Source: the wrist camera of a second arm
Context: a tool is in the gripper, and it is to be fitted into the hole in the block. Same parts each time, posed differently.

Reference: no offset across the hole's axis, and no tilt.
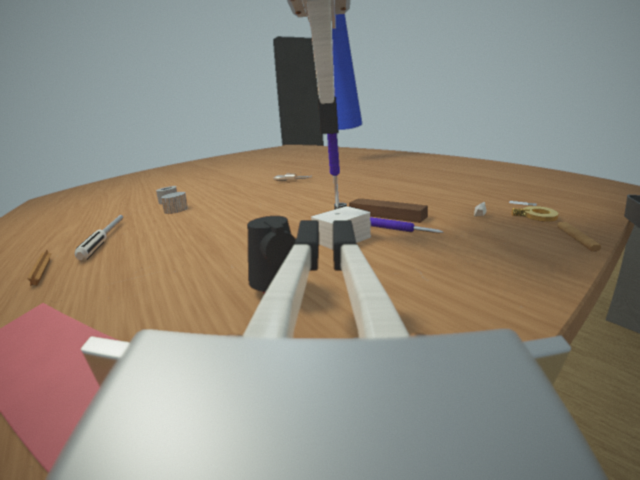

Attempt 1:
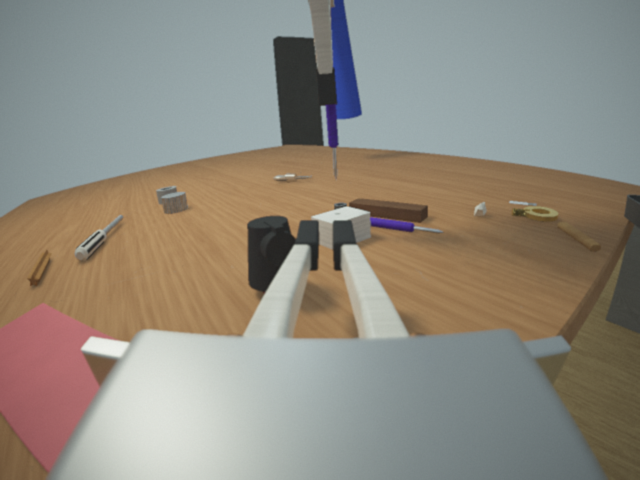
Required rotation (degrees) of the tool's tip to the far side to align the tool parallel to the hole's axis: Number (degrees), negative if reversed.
0
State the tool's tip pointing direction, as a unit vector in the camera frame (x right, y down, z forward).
[0.07, 0.94, 0.33]
